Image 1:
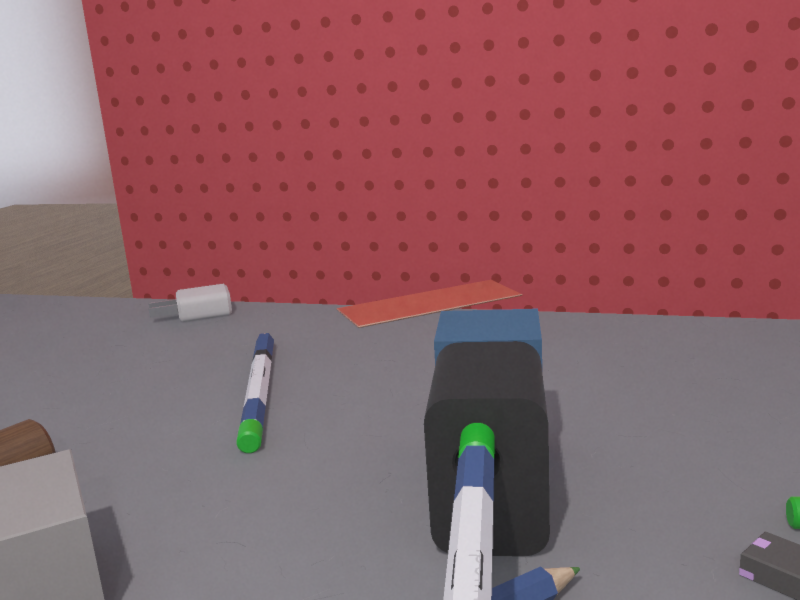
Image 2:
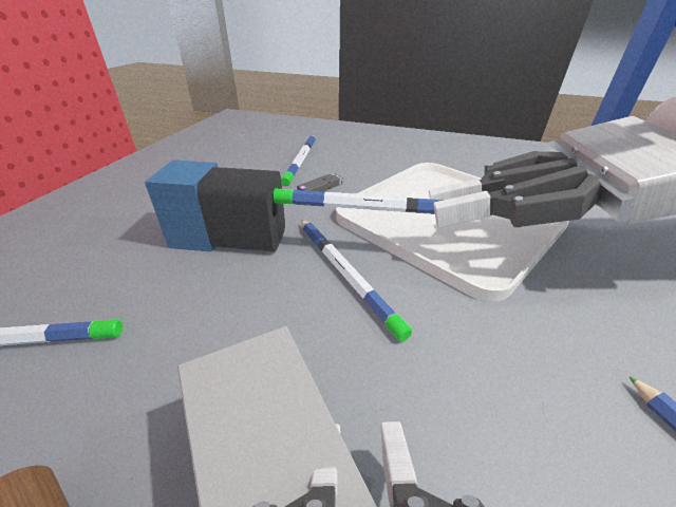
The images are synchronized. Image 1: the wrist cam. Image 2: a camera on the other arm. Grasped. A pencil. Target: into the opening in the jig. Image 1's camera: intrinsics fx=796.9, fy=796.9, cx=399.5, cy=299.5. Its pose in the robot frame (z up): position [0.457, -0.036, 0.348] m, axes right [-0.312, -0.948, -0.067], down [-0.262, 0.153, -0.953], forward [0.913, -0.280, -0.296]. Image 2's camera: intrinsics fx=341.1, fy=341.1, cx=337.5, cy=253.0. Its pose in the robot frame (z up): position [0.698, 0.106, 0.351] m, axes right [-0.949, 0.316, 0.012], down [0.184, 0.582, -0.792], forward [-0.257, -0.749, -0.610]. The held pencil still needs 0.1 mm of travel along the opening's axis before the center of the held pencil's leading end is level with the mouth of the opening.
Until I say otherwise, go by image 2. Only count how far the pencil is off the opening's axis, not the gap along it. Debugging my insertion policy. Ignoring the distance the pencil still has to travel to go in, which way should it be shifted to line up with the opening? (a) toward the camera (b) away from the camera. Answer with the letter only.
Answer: b
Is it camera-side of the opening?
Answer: Yes.
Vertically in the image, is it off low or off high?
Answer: High
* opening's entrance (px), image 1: [477, 463]
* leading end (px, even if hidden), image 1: [477, 436]
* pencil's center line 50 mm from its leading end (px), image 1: [471, 526]
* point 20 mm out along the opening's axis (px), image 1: [475, 496]
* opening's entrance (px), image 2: [275, 207]
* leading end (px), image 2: [274, 195]
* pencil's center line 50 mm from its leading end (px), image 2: [340, 200]
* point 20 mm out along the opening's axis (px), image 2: [301, 209]
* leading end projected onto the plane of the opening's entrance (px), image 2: [273, 195]
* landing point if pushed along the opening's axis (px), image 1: [477, 436]
